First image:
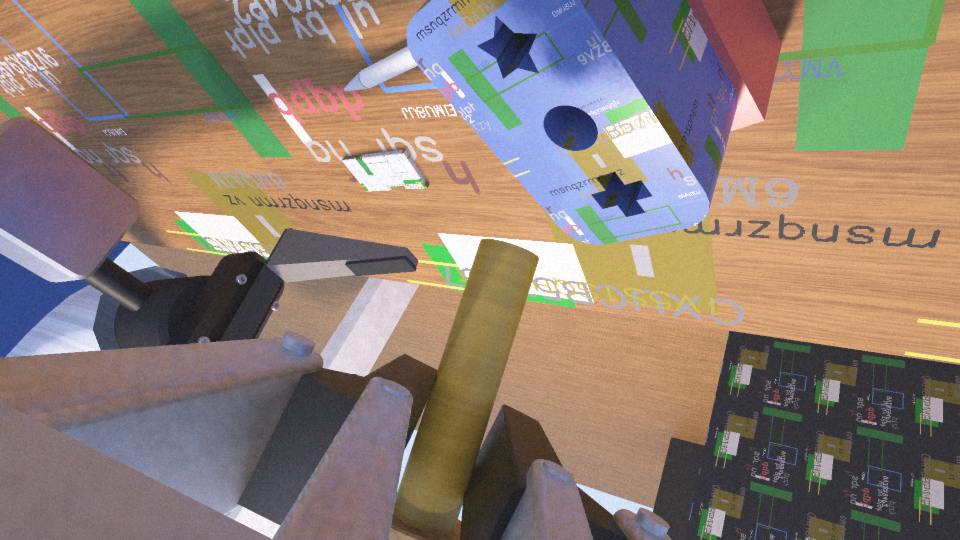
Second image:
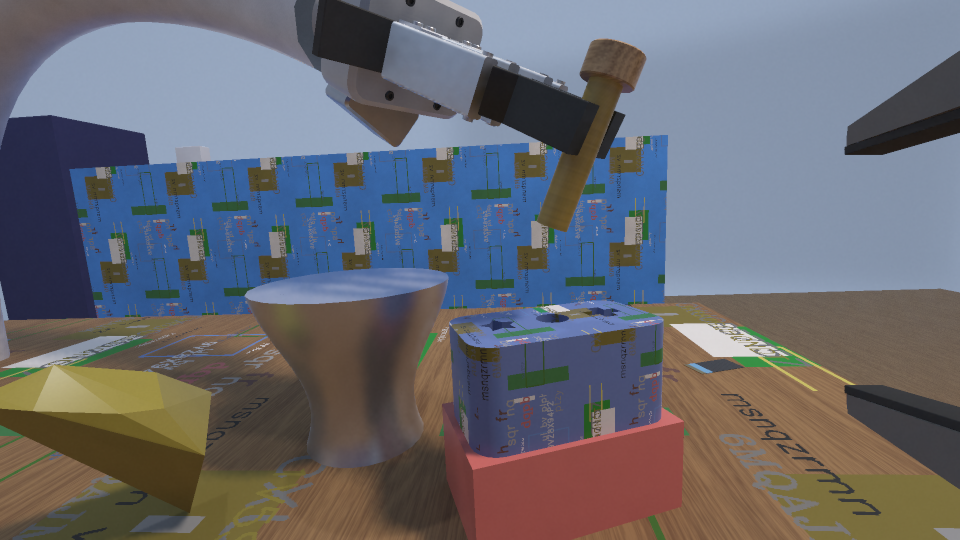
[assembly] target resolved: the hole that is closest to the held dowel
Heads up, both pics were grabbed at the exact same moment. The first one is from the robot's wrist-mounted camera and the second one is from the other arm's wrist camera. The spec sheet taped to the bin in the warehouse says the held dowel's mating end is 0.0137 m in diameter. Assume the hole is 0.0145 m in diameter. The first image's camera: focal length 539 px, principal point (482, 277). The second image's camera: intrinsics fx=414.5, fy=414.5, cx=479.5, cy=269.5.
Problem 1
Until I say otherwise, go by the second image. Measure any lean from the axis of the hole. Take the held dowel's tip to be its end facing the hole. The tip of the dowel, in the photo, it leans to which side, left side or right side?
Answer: left
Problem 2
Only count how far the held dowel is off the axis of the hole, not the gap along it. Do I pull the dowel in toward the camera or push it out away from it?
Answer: Push it out away from the camera, 0.6 mm.
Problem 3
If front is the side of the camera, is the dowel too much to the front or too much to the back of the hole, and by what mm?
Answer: Too much to the front, 0.6 mm.
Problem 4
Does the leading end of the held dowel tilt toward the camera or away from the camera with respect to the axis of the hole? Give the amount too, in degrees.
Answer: away, 3 degrees
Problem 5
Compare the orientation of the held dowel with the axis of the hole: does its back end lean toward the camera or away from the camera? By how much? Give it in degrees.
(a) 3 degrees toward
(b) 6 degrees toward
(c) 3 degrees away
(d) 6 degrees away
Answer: a
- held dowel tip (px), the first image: (509, 249)
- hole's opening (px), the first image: (570, 129)
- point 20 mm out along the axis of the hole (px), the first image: (543, 183)
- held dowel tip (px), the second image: (551, 226)
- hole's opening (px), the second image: (552, 318)
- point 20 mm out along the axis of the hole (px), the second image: (551, 273)
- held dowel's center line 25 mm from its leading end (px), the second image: (573, 169)
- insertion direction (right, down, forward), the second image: [0.04, 0.99, 0.15]
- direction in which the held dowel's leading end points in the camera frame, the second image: [-0.31, 0.92, 0.25]
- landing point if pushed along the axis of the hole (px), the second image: (553, 318)
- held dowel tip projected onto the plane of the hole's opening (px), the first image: (568, 130)
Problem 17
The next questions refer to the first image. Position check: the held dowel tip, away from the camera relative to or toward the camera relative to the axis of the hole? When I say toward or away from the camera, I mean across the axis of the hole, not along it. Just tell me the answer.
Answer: away
